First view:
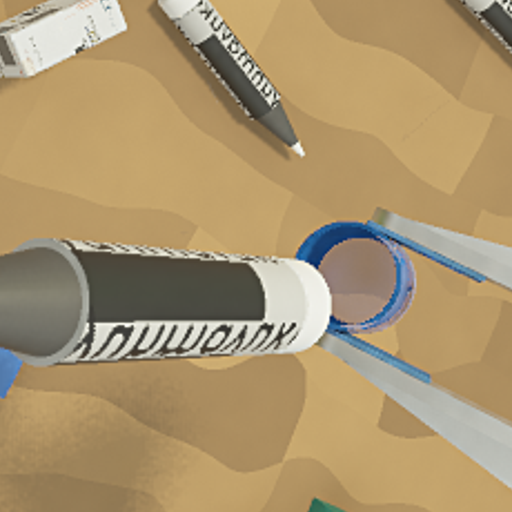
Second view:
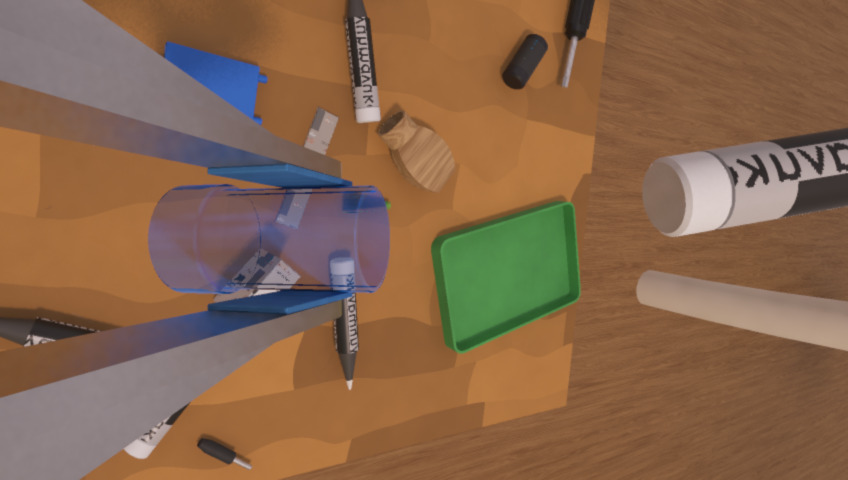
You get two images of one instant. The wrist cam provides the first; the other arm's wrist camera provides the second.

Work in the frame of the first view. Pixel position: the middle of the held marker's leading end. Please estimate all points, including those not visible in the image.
[291, 306]
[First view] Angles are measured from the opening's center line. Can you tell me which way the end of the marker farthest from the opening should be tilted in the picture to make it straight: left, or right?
Right
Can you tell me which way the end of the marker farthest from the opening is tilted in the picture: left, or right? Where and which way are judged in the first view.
Left
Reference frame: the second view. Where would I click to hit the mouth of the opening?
[374, 239]
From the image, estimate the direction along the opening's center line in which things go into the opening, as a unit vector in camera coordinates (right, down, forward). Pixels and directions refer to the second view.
[-0.97, 0.00, 0.24]
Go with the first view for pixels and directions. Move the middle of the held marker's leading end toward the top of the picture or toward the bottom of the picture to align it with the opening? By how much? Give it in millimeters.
up, 8.8 mm
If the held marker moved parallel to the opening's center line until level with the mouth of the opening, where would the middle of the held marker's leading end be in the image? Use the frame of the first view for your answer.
[330, 309]
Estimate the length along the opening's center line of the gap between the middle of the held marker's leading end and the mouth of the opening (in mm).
71.4 mm
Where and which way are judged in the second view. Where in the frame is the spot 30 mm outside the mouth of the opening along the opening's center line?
[486, 239]
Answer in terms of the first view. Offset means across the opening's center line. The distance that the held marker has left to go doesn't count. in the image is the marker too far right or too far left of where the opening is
too far left
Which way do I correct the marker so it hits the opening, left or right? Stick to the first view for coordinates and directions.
right
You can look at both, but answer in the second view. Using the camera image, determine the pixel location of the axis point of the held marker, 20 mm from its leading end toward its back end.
[741, 184]
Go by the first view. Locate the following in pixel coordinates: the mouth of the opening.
[345, 275]
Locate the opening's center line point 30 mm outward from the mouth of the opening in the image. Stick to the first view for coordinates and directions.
[333, 271]
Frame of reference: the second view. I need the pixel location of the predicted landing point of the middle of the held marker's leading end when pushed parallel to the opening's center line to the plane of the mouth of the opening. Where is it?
[374, 203]
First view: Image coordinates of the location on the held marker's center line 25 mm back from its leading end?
[223, 304]
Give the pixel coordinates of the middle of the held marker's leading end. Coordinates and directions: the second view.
[662, 198]
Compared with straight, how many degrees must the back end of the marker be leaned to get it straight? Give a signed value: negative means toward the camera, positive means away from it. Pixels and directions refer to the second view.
-19°
